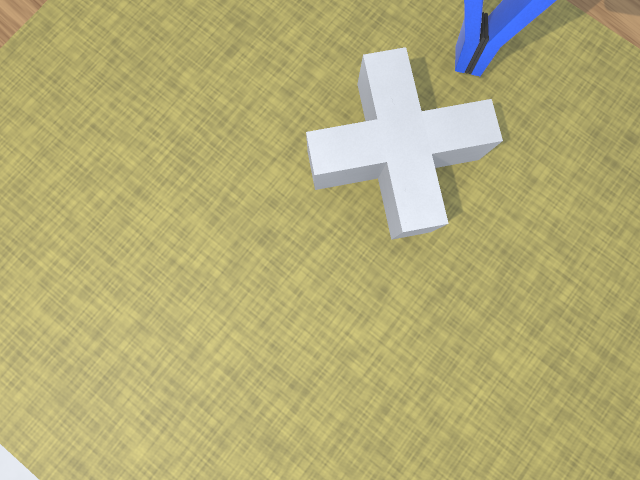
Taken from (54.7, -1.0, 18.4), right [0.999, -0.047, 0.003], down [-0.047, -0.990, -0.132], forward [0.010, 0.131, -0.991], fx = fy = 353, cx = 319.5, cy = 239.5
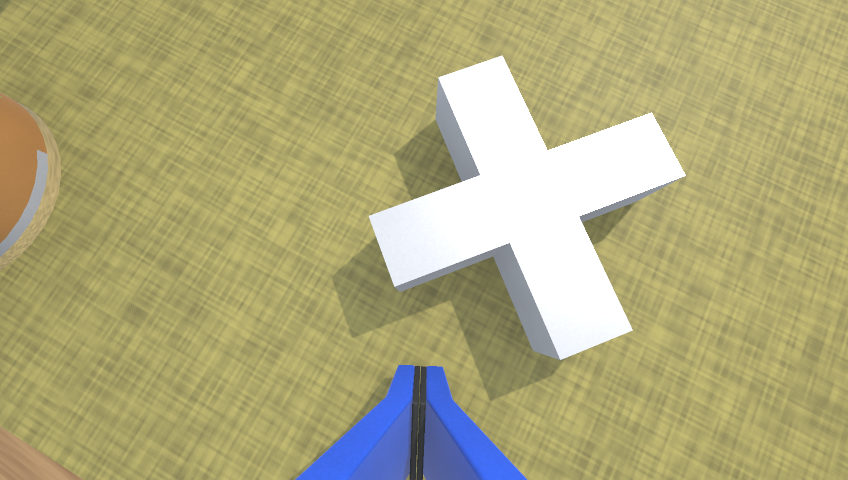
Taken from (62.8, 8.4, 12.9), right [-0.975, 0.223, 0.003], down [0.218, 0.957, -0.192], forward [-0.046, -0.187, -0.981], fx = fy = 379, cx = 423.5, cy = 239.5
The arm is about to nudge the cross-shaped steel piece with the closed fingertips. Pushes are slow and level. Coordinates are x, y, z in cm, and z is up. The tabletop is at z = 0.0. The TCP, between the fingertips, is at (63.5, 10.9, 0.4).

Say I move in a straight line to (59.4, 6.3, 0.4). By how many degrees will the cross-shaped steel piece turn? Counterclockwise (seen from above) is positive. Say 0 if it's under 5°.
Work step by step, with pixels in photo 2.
The push goes from (419, 400) to (505, 231).
In photo 2, it goes mostly up.
The center of mass is at (518, 207). Projected to the push's height, it's at (512, 214).
The push's line passes through the center of mass.
Pushing up, through the center of mass, slides it with almost no turn.
Answer: 0
